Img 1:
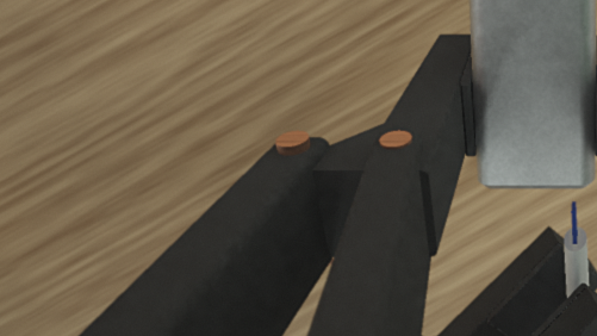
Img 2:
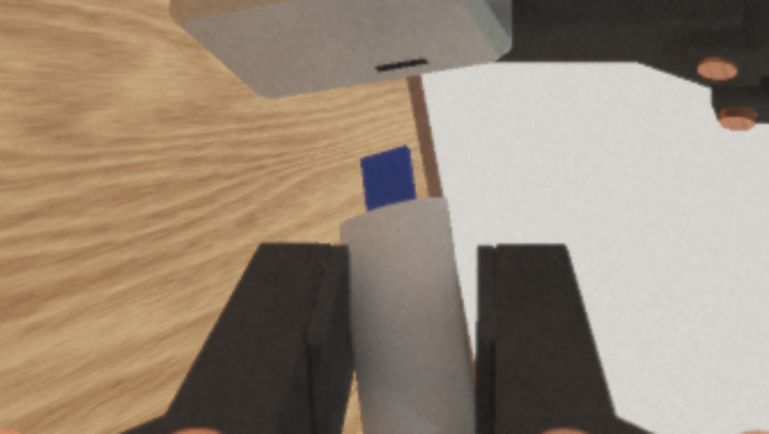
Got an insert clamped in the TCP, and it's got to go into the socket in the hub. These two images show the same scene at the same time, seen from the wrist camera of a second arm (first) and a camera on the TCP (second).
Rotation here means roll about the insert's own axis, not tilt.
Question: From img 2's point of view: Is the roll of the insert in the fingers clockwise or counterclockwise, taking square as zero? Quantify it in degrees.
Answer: counterclockwise, 20.8 degrees

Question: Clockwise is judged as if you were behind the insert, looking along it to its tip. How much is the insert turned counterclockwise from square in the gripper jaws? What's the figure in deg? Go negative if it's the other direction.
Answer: 20.8

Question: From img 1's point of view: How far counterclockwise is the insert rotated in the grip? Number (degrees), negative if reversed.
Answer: -20.8
